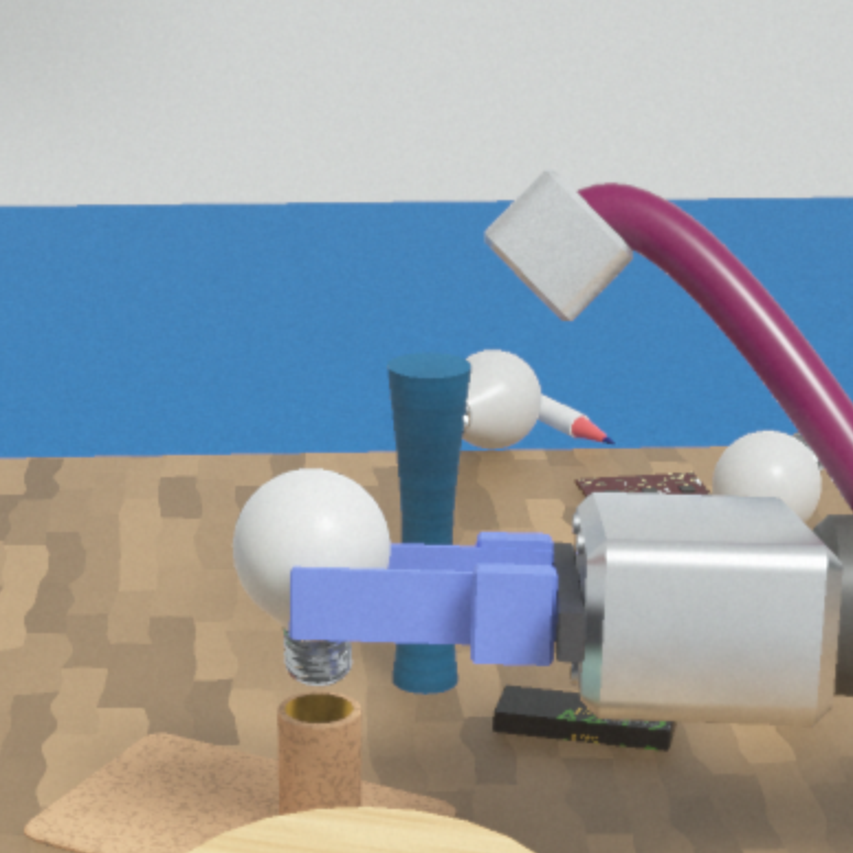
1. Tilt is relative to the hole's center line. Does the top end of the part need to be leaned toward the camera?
No

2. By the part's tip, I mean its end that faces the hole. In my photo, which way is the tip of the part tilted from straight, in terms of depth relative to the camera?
Away from the camera

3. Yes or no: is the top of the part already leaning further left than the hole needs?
yes

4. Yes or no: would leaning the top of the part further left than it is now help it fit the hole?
no

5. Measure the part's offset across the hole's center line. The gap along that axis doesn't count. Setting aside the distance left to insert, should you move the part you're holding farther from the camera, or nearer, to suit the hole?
Farther
